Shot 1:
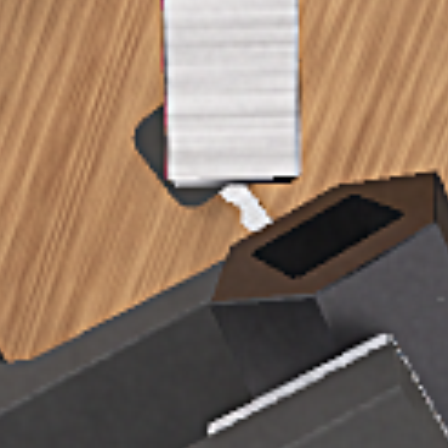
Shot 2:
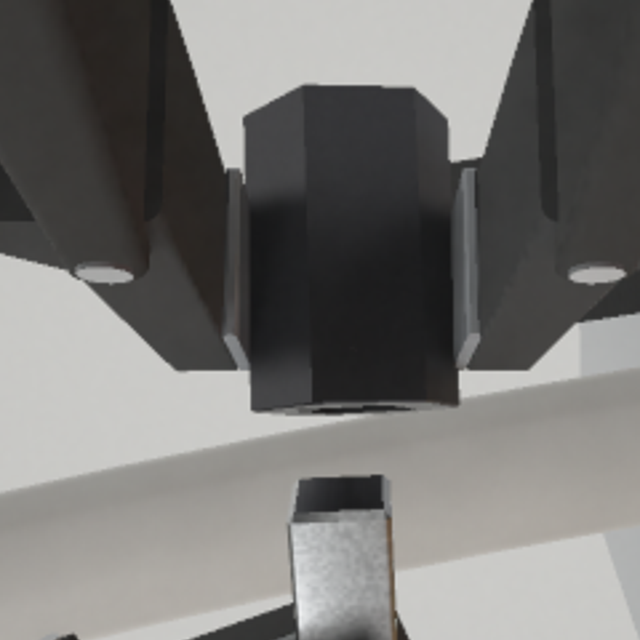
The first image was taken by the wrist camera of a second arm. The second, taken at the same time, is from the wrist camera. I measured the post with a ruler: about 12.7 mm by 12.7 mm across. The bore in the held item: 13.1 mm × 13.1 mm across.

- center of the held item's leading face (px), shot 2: (356,409)
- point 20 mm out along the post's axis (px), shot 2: (330,338)
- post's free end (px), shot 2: (339,493)
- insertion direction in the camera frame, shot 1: [-0.02, -0.98, -0.18]
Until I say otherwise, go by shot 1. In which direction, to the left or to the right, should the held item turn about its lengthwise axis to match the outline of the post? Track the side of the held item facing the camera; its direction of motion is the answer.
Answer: left
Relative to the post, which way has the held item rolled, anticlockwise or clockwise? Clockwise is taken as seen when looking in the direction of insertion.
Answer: clockwise
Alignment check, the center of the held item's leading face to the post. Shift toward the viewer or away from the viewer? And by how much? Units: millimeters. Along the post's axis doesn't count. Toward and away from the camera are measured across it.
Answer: toward, 2.7 mm
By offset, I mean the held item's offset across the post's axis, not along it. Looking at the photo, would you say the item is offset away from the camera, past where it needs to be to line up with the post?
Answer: Yes
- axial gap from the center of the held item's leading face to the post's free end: 7.7 mm
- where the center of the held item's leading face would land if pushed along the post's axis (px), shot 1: (325,159)
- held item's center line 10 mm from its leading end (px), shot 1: (364,320)
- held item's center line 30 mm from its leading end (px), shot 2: (349,184)
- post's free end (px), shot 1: (233,168)
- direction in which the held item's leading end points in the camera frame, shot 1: [-0.40, -0.90, -0.18]
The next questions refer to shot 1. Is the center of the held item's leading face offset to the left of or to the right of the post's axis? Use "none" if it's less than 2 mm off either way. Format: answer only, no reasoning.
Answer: right
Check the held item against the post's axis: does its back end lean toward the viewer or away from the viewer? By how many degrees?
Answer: away, 1 degree
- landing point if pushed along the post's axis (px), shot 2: (359,464)
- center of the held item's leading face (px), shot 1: (325,234)
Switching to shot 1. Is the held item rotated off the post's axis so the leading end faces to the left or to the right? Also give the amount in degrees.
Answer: left, 23 degrees
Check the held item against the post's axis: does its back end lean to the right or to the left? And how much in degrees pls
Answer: right, 23 degrees
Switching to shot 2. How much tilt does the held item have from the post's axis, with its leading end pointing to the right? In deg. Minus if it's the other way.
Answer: -1
